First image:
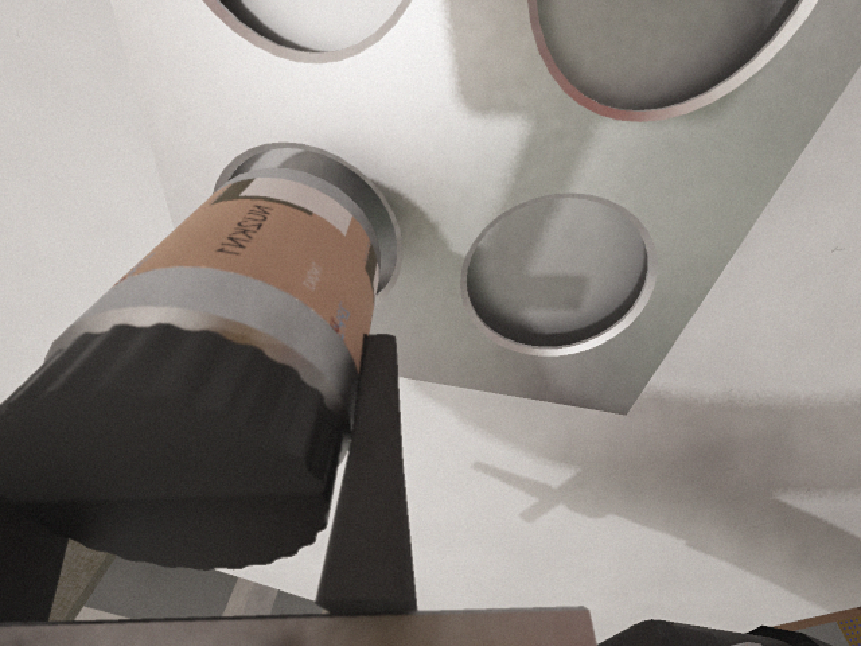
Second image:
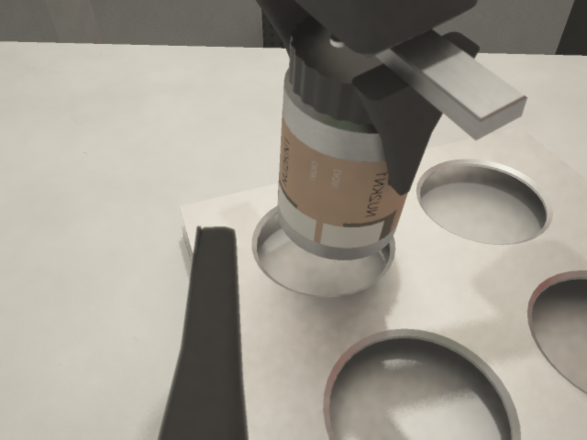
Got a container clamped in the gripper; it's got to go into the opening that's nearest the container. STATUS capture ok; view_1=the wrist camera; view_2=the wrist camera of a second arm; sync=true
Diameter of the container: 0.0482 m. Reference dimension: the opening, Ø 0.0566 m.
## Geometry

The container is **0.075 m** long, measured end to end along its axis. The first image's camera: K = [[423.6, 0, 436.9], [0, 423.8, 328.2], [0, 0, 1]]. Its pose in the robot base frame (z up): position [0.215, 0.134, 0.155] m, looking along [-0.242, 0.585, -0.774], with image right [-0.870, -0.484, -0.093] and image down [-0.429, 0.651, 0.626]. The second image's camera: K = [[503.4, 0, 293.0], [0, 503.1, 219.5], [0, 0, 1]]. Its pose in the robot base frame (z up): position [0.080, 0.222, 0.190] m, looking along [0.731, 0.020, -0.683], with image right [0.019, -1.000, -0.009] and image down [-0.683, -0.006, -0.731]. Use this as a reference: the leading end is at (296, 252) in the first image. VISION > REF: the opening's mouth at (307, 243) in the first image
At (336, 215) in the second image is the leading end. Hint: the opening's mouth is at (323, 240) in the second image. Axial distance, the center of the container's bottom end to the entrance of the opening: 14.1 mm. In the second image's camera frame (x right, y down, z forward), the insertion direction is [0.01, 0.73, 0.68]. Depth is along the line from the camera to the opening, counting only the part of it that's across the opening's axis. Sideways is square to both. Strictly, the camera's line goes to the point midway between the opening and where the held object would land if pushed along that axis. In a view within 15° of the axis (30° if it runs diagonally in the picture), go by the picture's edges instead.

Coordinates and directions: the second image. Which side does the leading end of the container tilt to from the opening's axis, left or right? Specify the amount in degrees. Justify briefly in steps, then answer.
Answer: Leading end at (336, 215)
50 mm back along its center line: (355, 114)
If it were straight, that would be at (343, 106)
The difference has a component of 11.5 px right
At about 3.01 px/mm, that's 11.5 / 3.01 = 3.8 mm
Its tail end leans asin(3.8 / 50) = 4° that way, so its leading end points left
Answer: Left, 4°
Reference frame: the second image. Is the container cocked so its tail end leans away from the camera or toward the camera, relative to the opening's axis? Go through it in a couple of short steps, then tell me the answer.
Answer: Leading end at (336, 215)
50 mm back along its center line: (355, 114)
If it were straight, that would be at (343, 106)
The difference has a component of 6.6 px toward the camera
At about 1.56 px/mm, that's 6.6 / 1.56 = 4.2 mm
Its tail end leans asin(4.2 / 50) = 5° that way, so its leading end points away from the camera
Answer: Toward
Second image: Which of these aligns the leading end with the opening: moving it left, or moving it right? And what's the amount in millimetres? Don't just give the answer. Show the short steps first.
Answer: Leading end at (336, 215), opening at (323, 240)
Gap along the axis ≈ 14.1 mm
Pushed straight in, it lands at (335, 240)
Its miss has a component of 11.8 px right
Scale that way ≈ 2.37 px/mm
Offset = 11.8 / 2.37 = 5.0 mm
Answer: Left, 5.0 mm
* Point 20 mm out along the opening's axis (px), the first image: (284, 276)
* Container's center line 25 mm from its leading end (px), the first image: (270, 302)
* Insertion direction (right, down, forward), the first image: [0.09, -0.63, 0.77]
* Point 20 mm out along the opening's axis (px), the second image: (324, 205)
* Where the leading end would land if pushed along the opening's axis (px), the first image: (312, 230)
